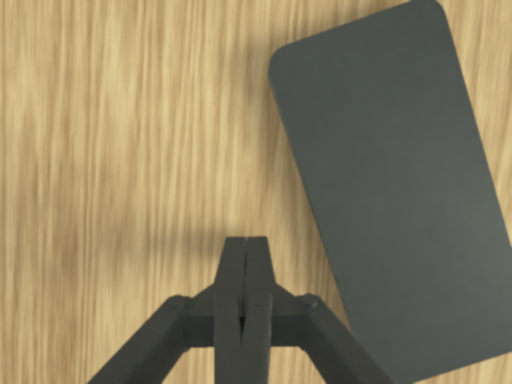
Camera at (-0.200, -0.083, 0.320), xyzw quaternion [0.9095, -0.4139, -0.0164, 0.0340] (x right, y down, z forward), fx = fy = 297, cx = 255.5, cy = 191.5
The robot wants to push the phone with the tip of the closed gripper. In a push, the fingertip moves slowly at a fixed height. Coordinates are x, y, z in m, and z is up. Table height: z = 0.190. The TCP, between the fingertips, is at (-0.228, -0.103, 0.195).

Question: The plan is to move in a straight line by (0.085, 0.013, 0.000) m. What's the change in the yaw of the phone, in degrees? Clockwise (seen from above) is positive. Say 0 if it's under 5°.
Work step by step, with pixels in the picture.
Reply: The push goes from (246, 250) to (357, 76).
In the picture, it goes mostly up.
The center of mass is at (400, 202).
The push's line passes left of the center of mass.
Pushing up, left of the center of mass, turns it clockwise.
Answer: 27

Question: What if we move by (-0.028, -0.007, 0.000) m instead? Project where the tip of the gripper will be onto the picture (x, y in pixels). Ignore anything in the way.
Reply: (216, 308)

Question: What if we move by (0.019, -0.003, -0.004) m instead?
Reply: (281, 219)
